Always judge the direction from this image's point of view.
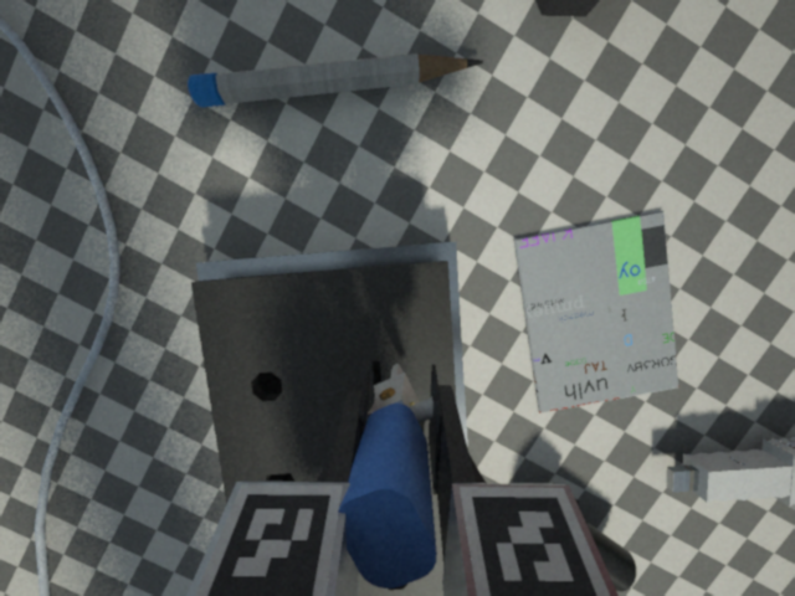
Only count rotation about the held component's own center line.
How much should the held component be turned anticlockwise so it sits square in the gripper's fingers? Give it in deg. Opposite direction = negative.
-25.9
